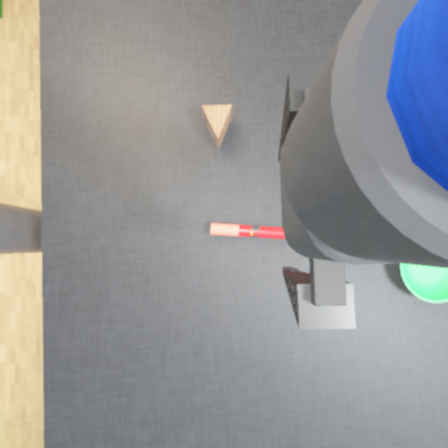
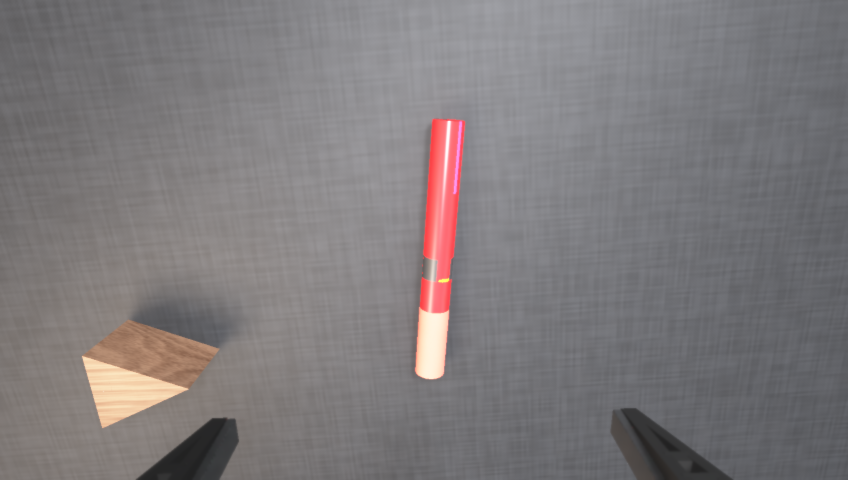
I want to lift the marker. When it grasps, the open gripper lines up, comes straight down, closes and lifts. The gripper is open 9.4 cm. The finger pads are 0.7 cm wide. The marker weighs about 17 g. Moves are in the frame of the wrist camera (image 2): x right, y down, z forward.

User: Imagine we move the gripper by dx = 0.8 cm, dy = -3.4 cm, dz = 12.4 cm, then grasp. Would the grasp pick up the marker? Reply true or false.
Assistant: false

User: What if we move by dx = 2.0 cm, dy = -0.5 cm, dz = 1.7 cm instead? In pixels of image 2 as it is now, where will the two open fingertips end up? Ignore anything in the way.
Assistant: (331, 389) and (657, 381)

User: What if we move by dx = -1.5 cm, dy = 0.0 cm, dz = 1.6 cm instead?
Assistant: (206, 407) and (537, 399)

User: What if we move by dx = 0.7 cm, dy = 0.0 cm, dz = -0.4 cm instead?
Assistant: (260, 435) and (644, 426)

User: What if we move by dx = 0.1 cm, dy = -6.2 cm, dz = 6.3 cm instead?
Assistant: (304, 202) and (550, 197)

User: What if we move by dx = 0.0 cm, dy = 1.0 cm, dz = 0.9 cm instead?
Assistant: (251, 452) and (597, 444)

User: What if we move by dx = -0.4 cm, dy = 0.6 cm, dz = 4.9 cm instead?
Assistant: (281, 393) and (547, 387)

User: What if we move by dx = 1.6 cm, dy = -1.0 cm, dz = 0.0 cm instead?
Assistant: (302, 388) and (674, 380)
